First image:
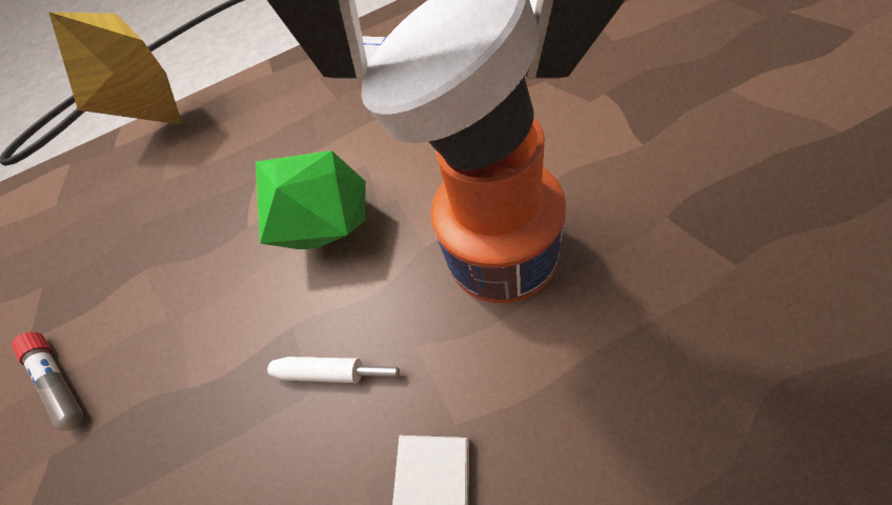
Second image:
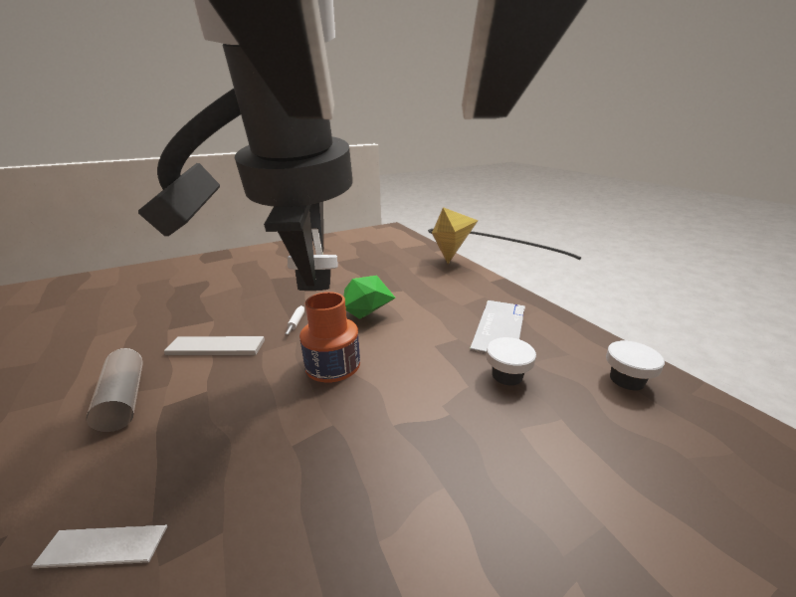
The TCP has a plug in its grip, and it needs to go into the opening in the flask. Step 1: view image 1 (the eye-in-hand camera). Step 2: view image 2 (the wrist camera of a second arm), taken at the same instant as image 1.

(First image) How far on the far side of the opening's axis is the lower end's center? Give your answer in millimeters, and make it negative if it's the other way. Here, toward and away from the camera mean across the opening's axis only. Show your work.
The first image: lower end at (486, 131), opening at (488, 141)
The second image: lower end at (313, 288), opening at (325, 300)
Let g be the gap along the axis, d the offset away from the first image's camera, and s the offset to the right in the first image
s ≈ -0.3 mm
In the first image it looks 2.8 mm out along the axis: 0.74 g + 0.67 d = 2.8
In the second image it looks -8.1 mm across the axis (right is positive): 0.98 d - 0.18 s = -8.1
Solving: g = 11.3 mm, d = -8.3 mm
=> -8.3

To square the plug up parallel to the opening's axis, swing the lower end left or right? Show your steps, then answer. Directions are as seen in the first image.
Lower end at (486, 131)
20 mm back along its center line: (450, 69)
If it were straight, that would be at (477, 60)
The difference has a component of 28.3 px left
At about 4.41 px/mm, that's 28.3 / 4.41 = 6.4 mm
Its top leans asin(6.4 / 20) = 19° that way, so its lower end points right
=> left

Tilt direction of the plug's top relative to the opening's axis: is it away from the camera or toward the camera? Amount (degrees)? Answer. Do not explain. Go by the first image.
away, 2°
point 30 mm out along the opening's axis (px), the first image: (477, 46)
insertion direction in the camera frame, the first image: [0.19, 0.50, 0.84]
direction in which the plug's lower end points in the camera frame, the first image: [0.50, 0.46, 0.73]
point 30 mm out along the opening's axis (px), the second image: (321, 268)
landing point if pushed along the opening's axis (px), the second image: (315, 300)
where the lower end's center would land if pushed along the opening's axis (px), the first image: (489, 160)

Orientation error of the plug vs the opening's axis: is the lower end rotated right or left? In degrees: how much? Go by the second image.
left, 5°

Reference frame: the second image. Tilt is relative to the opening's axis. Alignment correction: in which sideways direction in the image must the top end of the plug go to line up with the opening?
Left
